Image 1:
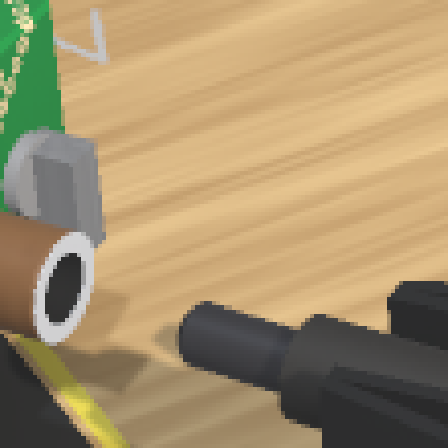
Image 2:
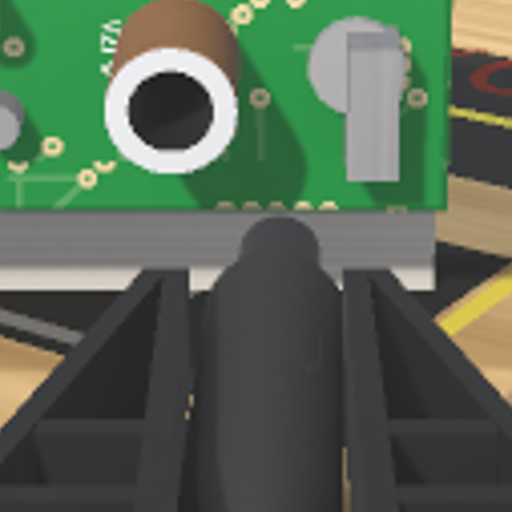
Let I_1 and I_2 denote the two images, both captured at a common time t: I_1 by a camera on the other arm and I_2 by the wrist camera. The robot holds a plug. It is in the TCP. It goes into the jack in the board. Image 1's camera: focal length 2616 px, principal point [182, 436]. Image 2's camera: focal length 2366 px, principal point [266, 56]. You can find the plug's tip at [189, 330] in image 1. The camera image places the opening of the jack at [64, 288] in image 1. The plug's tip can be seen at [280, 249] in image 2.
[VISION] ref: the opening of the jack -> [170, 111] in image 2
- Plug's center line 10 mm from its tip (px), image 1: [294, 363]
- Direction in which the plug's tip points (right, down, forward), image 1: [-0.85, -0.29, 0.44]
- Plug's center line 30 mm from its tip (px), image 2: [264, 459]
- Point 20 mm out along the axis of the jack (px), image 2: [158, 221]
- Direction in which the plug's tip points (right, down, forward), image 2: [0.04, -0.31, 0.95]
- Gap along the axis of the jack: 6.7 mm
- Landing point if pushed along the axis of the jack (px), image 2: [279, 211]
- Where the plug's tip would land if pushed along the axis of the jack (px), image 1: [119, 310]
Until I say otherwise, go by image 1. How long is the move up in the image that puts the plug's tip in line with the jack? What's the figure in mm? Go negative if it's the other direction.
0.5
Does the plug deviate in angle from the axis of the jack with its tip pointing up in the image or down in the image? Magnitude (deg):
Up, 1°
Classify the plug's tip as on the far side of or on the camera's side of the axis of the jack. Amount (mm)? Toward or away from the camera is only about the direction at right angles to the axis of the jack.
Far side, 10.6 mm
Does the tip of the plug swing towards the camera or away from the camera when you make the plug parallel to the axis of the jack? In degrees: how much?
Towards, 2°
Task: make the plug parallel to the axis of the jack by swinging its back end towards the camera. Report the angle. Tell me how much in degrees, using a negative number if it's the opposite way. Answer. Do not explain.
-2
